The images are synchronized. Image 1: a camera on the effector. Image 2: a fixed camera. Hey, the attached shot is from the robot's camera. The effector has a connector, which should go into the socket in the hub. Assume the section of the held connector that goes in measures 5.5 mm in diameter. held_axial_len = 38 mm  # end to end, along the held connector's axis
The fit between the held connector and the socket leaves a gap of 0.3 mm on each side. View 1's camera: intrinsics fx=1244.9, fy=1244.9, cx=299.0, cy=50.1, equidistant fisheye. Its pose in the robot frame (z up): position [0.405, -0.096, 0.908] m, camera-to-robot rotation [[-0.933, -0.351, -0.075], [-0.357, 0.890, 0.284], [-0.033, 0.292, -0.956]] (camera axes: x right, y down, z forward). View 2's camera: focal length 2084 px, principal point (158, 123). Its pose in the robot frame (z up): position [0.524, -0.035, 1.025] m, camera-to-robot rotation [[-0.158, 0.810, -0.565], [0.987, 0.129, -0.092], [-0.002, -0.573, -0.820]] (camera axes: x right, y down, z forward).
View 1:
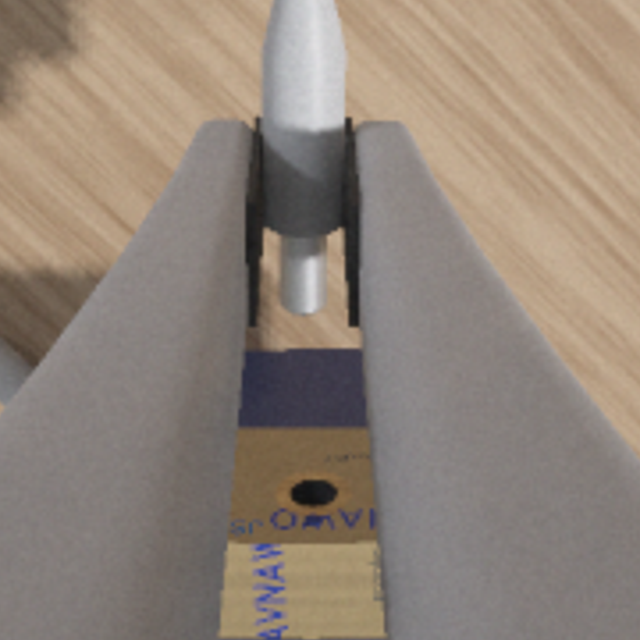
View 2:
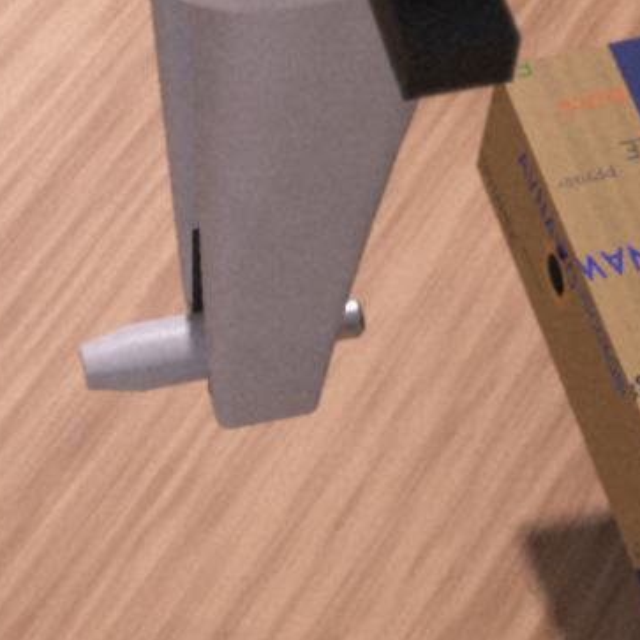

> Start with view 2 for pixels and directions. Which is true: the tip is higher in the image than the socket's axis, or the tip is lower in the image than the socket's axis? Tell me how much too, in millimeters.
0.0 mm
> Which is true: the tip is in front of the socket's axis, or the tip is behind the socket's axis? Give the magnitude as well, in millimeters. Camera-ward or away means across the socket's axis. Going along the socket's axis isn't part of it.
In front, 1.3 mm
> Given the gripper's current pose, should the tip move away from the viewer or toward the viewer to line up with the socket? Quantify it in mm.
Away, 1.3 mm
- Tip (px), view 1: (303, 307)
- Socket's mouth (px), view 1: (313, 493)
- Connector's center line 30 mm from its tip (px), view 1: (303, 57)
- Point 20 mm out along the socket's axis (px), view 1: (309, 359)
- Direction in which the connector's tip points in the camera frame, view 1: [0.00, 0.96, 0.29]
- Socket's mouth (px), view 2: (556, 274)
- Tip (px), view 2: (361, 315)
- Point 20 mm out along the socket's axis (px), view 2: (414, 304)
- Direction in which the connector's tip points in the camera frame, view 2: [0.98, -0.17, 0.11]
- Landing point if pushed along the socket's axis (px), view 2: (558, 274)
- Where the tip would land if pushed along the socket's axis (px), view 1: (308, 498)
